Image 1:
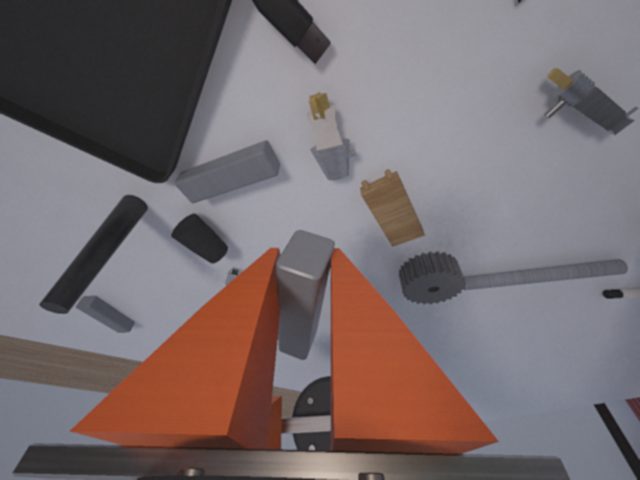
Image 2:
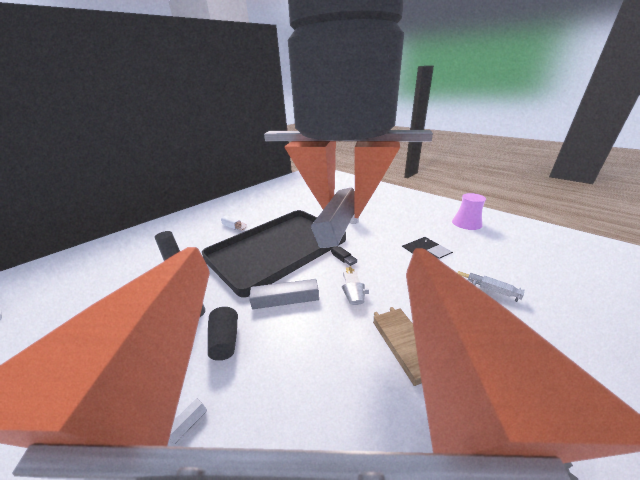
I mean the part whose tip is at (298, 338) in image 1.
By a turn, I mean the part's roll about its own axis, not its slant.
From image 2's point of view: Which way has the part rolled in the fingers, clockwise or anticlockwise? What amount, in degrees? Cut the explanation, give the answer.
anticlockwise, 18°
